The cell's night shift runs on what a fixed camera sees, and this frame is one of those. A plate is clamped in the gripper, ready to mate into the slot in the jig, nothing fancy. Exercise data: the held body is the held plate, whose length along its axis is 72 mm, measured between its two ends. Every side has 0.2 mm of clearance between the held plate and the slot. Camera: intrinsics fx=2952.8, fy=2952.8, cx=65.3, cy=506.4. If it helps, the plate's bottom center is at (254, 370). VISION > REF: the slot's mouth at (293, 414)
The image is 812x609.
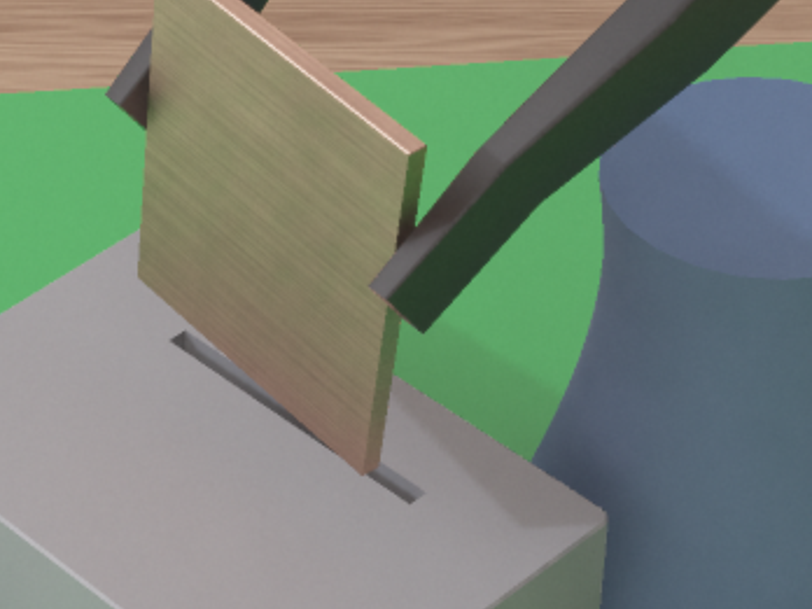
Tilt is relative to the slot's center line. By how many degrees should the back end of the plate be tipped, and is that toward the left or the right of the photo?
5°, toward the left.

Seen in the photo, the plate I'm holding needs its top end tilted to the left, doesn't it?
Yes

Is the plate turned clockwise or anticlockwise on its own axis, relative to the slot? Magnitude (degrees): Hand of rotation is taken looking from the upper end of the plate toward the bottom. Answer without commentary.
Clockwise, 4°

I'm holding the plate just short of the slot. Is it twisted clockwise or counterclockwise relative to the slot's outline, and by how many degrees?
Clockwise, 4 degrees.

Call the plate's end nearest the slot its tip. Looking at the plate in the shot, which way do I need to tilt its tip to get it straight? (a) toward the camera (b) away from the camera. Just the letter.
a

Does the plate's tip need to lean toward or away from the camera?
It needs to lean toward the camera.

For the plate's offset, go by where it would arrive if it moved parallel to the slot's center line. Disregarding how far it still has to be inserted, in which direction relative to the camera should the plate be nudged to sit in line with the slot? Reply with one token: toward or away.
away

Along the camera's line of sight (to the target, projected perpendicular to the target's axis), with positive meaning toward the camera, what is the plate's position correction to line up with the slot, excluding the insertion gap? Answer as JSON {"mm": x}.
{"mm": -8}
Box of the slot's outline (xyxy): [168, 330, 426, 504]
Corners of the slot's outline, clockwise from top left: (168, 340), (185, 330), (426, 492), (410, 504)
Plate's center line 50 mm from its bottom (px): (276, 151)
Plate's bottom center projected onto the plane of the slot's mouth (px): (255, 443)
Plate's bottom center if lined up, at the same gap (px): (293, 341)
